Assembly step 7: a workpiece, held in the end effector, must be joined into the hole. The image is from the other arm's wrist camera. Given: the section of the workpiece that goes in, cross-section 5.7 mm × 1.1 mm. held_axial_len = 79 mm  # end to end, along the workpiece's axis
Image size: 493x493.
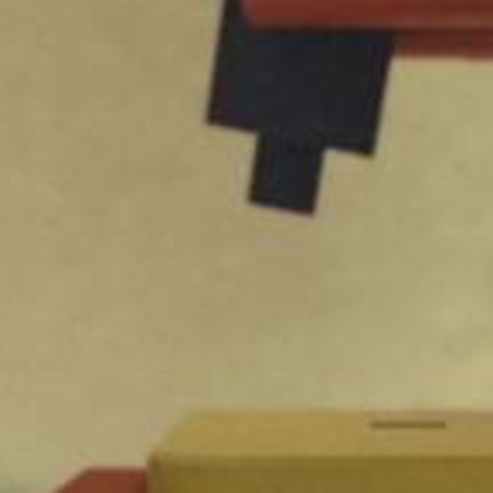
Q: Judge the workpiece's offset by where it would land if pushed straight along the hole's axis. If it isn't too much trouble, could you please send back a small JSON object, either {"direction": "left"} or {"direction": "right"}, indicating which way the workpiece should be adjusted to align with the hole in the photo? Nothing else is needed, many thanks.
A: {"direction": "right"}
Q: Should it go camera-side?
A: No.
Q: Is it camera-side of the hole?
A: Yes.
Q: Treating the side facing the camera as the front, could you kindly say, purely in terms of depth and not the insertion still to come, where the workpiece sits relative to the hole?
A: In front of it
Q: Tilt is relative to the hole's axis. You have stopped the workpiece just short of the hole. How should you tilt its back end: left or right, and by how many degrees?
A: Left, 11°
